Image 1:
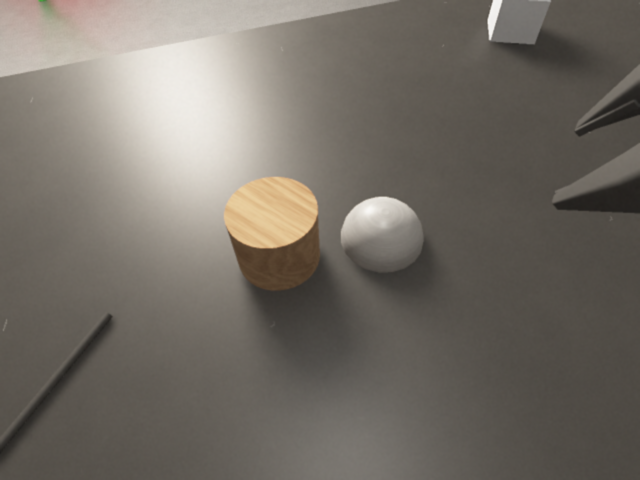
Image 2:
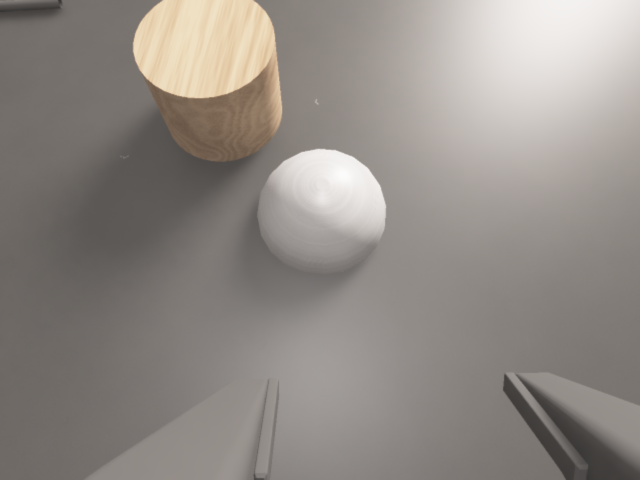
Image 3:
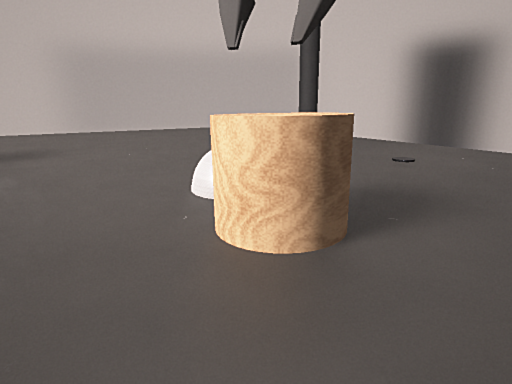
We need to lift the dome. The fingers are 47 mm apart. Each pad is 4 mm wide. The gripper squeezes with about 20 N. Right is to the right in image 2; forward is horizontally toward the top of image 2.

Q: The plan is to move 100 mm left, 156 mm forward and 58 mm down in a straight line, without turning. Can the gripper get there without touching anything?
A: No
